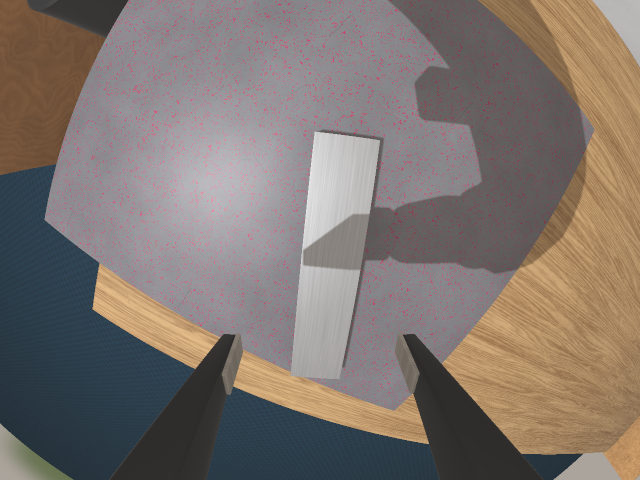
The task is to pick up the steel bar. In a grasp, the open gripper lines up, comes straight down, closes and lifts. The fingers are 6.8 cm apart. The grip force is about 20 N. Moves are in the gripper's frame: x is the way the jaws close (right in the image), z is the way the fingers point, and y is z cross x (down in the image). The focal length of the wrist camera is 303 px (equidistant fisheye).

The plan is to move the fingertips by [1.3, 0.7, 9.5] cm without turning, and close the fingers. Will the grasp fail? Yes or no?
No
